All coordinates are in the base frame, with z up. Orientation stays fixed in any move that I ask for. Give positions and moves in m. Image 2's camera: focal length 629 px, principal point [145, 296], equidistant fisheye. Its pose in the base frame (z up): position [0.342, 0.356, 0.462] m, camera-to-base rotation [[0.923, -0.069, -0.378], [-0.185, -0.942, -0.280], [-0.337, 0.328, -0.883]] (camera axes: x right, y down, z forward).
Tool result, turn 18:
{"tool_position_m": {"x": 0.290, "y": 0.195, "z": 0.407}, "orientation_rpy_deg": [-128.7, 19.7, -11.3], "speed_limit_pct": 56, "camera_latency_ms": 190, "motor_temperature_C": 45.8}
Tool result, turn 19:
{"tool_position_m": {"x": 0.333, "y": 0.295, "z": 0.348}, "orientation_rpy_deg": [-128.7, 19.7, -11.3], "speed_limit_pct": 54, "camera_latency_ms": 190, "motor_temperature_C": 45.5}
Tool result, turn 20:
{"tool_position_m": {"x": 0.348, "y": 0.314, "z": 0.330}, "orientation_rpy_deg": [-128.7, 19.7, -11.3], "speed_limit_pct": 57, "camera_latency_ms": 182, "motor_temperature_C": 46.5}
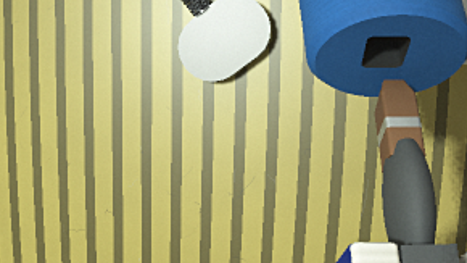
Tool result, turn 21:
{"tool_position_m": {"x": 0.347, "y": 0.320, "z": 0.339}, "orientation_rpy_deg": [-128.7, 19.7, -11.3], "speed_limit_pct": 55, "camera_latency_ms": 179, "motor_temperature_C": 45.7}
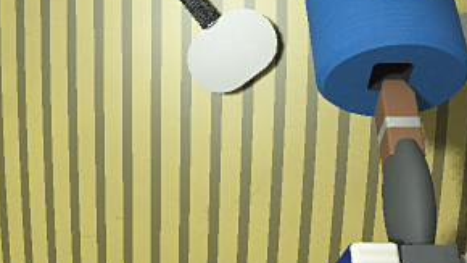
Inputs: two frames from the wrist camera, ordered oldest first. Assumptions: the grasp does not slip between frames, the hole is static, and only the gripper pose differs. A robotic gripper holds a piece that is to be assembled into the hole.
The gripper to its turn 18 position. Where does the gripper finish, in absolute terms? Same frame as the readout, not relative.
{"x": 0.290, "y": 0.195, "z": 0.407}

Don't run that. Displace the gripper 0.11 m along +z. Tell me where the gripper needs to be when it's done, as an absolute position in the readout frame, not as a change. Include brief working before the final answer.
Now at {"x": 0.347, "y": 0.320, "z": 0.339}
Move by {"x": 0.000, "y": 0.000, "z": 0.110}
x: 0.347 + 0.000 = 0.347
y: 0.320 + 0.000 = 0.320
z: 0.339 + 0.110 = 0.449
Answer: {"x": 0.347, "y": 0.320, "z": 0.449}

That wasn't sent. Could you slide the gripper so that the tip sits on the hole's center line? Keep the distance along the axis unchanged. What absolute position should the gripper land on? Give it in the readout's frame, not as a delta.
{"x": 0.347, "y": 0.320, "z": 0.339}
